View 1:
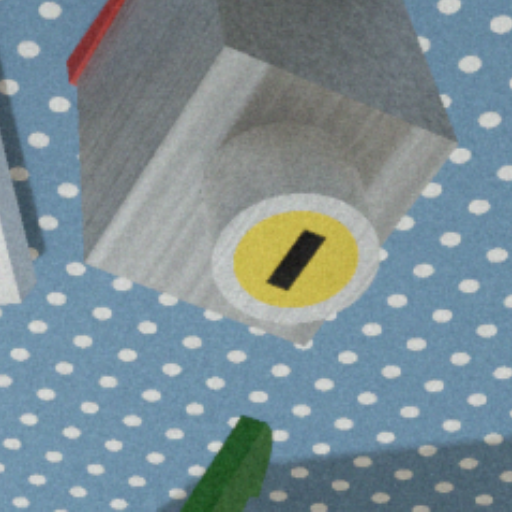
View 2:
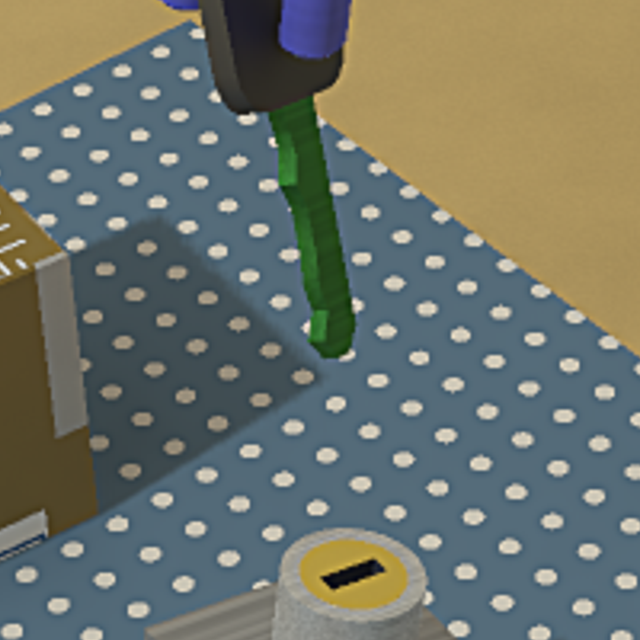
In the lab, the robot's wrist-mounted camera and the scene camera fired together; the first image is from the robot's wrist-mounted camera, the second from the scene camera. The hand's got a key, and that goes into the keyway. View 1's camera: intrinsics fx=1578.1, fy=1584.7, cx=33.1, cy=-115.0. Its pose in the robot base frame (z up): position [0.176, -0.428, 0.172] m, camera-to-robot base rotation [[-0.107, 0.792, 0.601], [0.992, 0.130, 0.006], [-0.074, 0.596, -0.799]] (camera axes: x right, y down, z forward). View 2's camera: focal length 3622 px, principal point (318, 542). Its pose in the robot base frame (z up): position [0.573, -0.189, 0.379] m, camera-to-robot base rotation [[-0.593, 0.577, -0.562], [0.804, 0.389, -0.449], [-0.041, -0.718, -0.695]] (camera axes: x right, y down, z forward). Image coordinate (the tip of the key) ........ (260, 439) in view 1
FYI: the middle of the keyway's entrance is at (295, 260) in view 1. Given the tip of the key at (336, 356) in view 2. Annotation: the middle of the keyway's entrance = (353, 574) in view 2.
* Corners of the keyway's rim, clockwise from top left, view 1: (304, 228), (327, 237), (287, 291), (264, 282)
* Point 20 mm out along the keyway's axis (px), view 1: (324, 394)
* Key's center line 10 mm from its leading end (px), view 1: (225, 498)
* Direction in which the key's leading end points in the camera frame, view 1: [0.44, -0.21, 0.87]
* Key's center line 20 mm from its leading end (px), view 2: (306, 199)
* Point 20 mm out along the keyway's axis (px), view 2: (370, 450)
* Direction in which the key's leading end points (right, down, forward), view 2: [0.19, 0.95, 0.24]
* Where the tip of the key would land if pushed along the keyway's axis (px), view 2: (313, 537)
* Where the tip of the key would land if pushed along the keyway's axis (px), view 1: (227, 235)
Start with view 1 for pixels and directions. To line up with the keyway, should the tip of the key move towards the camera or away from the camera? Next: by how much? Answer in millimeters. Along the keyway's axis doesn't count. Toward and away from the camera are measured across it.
5.1 mm away
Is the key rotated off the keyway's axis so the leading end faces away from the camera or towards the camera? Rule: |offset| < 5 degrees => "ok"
Away
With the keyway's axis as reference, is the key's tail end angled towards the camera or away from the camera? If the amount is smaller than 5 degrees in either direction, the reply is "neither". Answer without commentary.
Towards
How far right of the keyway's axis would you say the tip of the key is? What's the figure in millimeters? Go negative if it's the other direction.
-7.0
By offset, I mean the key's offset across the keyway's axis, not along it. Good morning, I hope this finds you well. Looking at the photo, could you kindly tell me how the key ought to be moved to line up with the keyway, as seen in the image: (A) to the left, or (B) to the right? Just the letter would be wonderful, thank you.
B
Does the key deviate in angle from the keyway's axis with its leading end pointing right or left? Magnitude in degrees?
23 degrees right
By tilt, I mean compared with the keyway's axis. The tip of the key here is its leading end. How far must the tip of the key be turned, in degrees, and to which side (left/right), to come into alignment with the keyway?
23 degrees, left
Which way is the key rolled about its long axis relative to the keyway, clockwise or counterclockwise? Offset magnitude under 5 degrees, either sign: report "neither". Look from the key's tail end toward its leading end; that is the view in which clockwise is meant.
Counterclockwise
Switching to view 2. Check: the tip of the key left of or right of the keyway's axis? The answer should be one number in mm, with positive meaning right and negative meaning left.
-5.7
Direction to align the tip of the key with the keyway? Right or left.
Right
